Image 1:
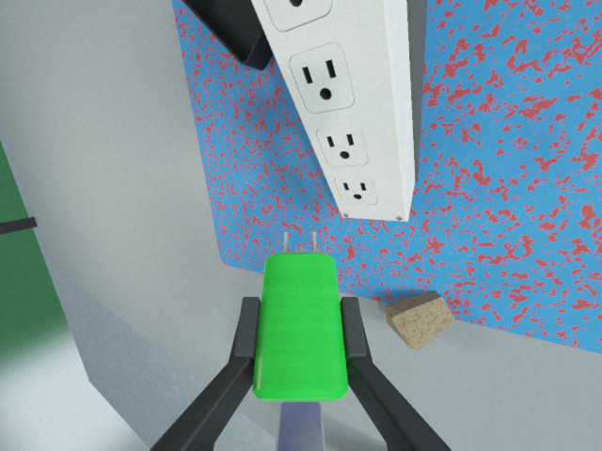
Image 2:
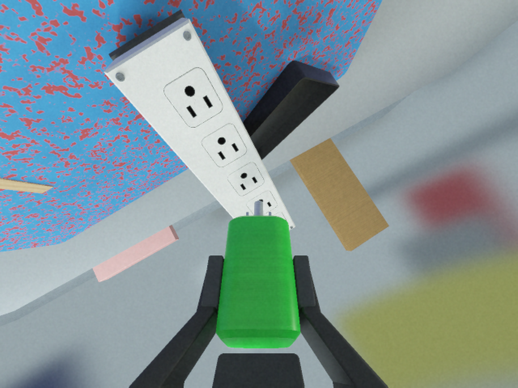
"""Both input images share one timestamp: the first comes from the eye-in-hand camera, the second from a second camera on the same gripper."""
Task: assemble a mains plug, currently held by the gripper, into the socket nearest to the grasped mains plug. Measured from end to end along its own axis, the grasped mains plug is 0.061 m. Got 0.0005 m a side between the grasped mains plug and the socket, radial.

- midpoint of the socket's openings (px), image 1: [342, 147]
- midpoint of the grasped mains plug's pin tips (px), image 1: [300, 241]
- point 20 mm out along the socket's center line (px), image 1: [333, 170]
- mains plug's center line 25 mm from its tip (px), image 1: [300, 291]
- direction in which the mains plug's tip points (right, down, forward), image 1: [0.00, -0.79, 0.61]
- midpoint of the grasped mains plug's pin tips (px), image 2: [258, 209]
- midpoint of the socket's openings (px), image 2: [225, 146]
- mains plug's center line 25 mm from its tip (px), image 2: [258, 250]
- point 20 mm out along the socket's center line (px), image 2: [231, 159]
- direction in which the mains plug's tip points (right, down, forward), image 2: [0.00, -0.75, 0.66]
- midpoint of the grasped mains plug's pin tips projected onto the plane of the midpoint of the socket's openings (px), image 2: [227, 149]
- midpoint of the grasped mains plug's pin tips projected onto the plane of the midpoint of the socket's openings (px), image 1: [340, 143]
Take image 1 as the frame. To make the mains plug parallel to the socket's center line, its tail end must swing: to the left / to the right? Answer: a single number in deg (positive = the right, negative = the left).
-19
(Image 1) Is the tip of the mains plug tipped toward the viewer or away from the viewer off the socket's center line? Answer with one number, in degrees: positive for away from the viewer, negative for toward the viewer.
+11
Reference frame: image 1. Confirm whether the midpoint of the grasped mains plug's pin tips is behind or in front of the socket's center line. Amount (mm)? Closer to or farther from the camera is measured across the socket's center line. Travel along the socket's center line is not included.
3 mm in front
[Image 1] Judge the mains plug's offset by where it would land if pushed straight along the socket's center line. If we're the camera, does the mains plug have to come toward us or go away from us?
away from us
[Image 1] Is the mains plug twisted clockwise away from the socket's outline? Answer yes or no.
Yes
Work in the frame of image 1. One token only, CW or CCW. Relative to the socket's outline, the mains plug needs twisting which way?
CCW
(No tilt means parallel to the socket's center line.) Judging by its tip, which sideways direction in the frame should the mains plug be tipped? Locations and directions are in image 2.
Left
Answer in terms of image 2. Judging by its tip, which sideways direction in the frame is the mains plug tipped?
Right
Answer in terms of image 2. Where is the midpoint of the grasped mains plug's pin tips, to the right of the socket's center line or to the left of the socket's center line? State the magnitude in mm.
1 mm right
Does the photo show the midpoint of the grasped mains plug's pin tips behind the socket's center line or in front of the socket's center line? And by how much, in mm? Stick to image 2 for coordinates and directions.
4 mm behind
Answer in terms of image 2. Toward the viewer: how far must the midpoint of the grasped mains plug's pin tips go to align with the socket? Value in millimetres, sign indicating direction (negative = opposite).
+4
